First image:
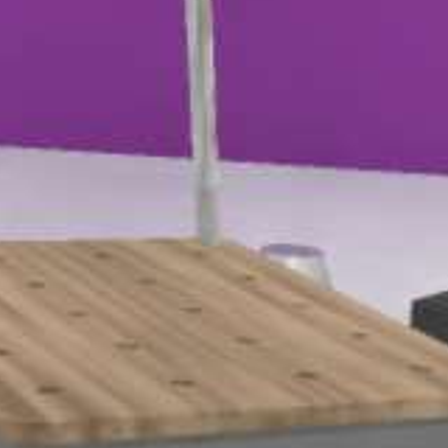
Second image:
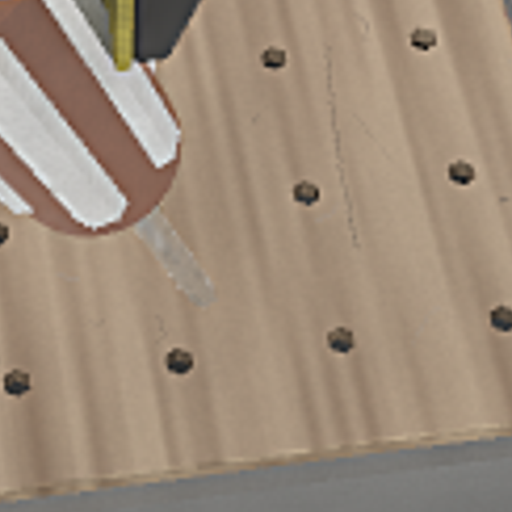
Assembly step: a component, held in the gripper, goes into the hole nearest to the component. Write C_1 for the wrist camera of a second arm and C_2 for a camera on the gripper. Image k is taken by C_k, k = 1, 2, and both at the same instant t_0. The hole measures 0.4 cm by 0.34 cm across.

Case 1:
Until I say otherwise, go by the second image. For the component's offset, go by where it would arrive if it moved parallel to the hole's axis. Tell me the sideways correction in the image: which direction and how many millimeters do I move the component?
Left, 2.8 mm
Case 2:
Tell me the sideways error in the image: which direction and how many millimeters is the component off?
Right, 2.8 mm
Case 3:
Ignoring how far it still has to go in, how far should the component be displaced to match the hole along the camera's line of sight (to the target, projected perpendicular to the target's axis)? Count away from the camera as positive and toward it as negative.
+1.0 mm
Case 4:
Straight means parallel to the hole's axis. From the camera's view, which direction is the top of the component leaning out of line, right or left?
Left
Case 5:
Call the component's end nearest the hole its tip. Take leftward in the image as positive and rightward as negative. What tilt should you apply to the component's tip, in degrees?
9°
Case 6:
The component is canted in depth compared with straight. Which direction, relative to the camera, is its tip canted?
Away from the camera
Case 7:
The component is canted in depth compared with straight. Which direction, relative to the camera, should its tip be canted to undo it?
Toward the camera
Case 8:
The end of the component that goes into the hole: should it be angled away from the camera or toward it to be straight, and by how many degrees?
Toward the camera, 16°
